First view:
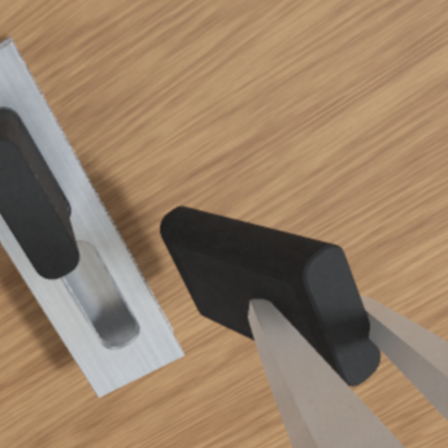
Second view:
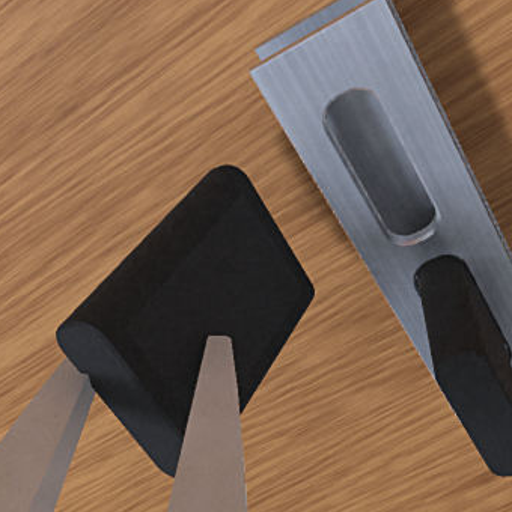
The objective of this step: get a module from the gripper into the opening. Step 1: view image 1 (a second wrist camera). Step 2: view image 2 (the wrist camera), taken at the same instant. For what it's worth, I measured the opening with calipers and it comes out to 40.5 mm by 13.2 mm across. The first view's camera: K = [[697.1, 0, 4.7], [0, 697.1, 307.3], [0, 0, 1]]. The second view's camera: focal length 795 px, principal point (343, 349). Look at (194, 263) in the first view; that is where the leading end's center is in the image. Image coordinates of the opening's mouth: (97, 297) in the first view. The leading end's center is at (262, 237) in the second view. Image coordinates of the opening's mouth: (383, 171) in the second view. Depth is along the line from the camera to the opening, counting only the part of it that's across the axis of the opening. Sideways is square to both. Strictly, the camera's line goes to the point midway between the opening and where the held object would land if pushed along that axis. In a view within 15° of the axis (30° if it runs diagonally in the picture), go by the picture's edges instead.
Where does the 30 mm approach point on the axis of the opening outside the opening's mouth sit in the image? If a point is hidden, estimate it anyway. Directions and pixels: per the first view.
(109, 339)

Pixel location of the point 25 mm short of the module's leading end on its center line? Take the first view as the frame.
(248, 283)

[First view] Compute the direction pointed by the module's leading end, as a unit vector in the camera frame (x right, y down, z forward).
[-0.35, -0.28, 0.90]

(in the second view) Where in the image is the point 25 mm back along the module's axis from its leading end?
(215, 299)

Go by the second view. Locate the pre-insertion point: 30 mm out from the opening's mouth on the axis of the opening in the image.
(391, 229)

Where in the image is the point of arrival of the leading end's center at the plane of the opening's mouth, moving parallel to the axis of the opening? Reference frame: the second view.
(264, 224)

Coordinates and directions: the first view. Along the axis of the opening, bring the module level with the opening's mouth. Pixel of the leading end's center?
(188, 254)

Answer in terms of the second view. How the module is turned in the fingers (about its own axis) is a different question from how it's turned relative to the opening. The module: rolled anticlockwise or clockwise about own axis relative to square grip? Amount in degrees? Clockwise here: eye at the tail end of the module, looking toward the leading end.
29.7° anticlockwise

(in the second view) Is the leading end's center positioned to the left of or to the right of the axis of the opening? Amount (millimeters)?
28 mm left

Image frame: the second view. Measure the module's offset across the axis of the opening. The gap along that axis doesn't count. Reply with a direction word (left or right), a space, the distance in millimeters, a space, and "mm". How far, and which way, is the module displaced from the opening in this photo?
left 28 mm

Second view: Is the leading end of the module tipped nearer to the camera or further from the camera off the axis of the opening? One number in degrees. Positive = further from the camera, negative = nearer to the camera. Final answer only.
-7.1

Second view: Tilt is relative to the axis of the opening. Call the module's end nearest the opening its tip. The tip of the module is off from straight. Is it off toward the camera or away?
toward

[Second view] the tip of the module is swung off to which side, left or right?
right

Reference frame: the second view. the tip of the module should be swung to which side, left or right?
left

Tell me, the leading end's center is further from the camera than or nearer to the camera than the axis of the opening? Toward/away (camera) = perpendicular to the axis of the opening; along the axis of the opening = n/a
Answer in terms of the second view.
Further

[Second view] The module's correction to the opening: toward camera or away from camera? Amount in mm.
Toward camera, 14 mm.

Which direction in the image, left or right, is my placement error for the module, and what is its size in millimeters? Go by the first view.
Right, 32 mm
